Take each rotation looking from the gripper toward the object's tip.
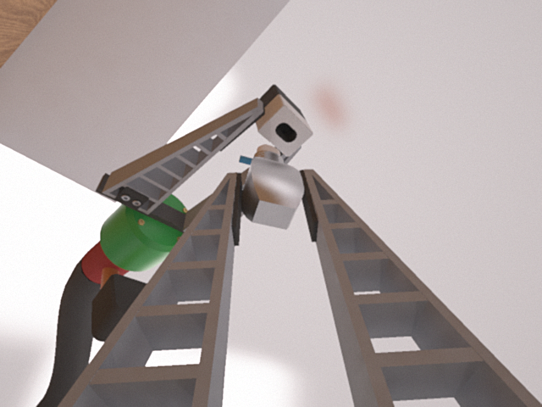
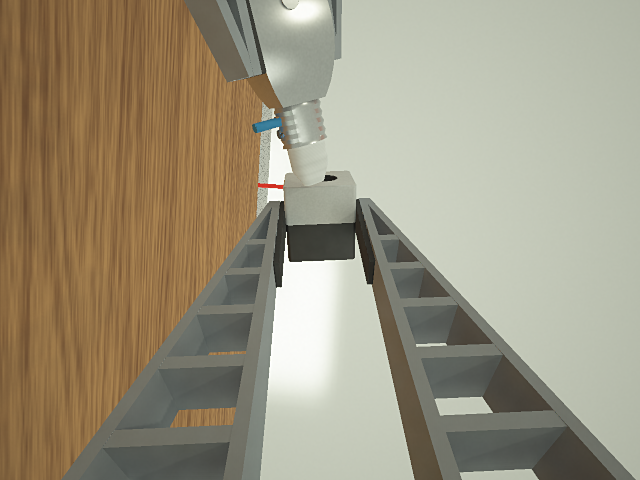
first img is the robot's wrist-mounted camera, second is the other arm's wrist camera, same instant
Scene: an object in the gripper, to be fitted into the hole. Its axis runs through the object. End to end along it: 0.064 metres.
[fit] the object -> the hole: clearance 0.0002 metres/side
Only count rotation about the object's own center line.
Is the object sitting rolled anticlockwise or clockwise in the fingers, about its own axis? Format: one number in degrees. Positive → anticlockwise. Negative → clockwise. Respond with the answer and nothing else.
-19
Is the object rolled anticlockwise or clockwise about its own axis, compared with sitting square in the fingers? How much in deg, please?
19 degrees clockwise
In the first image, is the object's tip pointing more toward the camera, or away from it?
away
